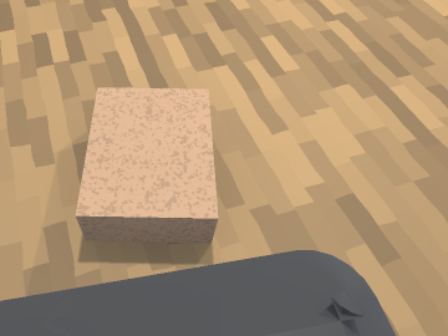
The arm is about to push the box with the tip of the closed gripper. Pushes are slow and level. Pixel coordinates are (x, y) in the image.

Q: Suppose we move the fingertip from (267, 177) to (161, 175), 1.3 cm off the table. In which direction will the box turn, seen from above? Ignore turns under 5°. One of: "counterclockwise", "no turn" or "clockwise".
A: clockwise
